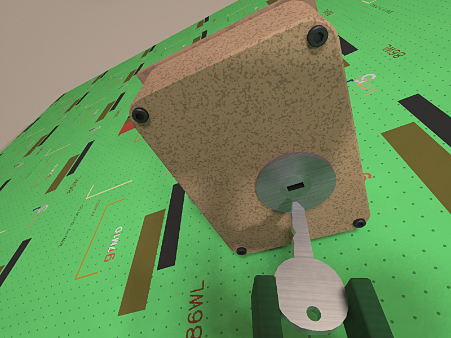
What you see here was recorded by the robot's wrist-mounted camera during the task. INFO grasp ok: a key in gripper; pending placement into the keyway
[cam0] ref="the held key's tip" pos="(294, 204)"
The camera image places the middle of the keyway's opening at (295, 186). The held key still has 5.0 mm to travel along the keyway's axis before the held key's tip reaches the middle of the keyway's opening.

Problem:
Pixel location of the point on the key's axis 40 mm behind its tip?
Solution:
(311, 312)
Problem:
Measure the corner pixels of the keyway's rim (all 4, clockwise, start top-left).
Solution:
(286, 186), (302, 181), (304, 186), (288, 191)
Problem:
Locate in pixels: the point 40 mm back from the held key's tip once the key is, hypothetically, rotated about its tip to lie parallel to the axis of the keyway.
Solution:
(319, 310)
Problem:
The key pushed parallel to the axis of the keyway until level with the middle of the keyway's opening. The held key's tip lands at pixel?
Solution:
(292, 194)
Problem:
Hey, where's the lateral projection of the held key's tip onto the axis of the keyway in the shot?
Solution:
(297, 195)
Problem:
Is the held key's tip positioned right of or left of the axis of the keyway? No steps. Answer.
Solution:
Left
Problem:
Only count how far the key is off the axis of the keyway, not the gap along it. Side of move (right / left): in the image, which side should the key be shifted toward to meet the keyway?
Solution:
Right
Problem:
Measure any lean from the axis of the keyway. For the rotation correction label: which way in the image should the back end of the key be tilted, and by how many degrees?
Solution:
Right, 3°
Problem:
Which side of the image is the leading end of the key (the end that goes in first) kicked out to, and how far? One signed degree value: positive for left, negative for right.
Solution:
-3°
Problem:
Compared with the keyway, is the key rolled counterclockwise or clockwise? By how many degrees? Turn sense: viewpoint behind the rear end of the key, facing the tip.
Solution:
Clockwise, 26°
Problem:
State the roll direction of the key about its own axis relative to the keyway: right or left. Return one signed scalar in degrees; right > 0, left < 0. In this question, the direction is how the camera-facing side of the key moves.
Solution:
+26
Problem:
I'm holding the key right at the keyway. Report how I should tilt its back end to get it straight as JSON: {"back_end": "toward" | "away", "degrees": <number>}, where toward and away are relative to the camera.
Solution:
{"back_end": "toward", "degrees": 2}
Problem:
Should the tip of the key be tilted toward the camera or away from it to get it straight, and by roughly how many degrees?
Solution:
Away from the camera, 2°
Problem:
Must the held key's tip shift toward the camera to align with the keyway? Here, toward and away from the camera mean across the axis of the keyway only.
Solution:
Yes
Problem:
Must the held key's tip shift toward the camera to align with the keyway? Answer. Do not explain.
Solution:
Yes
